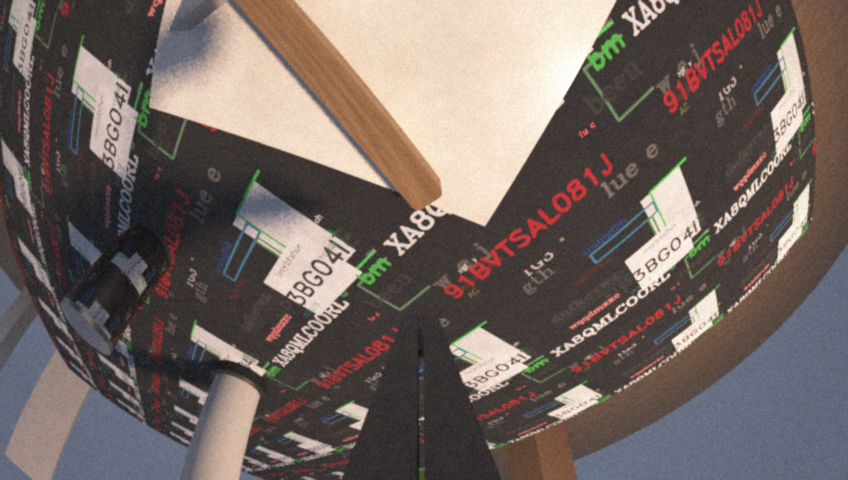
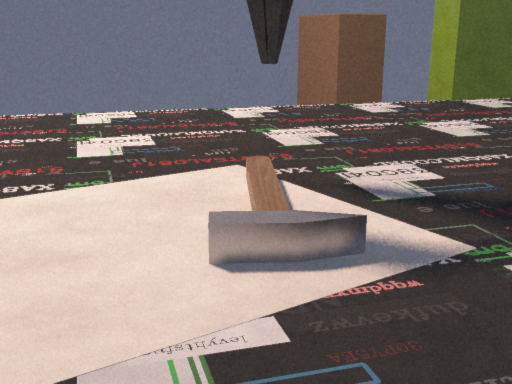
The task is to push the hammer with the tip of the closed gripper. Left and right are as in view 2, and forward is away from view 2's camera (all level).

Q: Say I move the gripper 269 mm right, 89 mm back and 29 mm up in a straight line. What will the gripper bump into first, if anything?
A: Nothing
